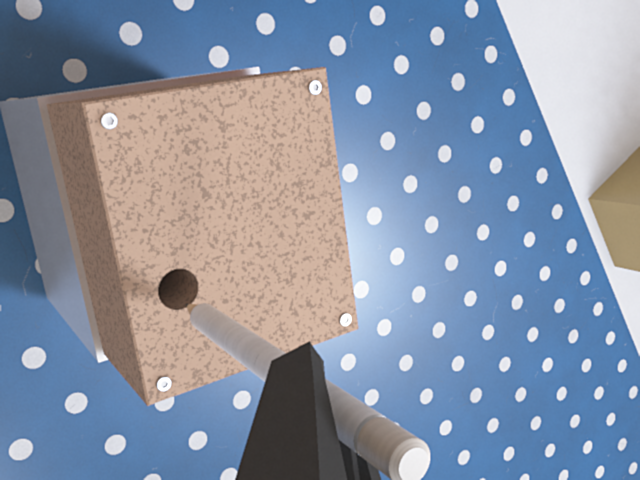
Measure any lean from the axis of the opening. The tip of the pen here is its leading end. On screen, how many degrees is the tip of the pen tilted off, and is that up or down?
2°, down
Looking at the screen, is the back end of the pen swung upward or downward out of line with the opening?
upward
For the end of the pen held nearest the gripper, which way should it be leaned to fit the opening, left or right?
right
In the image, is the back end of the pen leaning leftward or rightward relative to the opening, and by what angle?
Leftward, 3°
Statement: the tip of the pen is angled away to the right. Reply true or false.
true
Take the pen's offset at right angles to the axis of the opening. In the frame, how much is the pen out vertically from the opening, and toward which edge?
2.9 mm, toward the bottom edge
